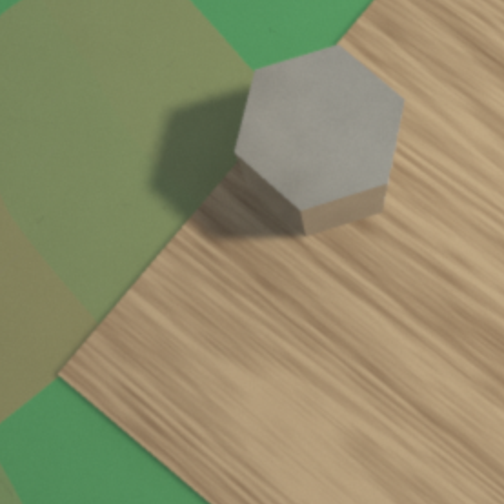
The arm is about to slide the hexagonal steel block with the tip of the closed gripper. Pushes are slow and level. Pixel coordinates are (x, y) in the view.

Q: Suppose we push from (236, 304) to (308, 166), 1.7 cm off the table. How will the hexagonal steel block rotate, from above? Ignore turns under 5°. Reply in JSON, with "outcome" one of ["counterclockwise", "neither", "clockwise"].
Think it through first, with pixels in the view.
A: In the view, it goes mostly up.
The center of mass is at (321, 144).
The push's line passes through the center of mass.
Pushing up, through the center of mass, slides it with almost no turn.
Answer: {"outcome": "neither"}
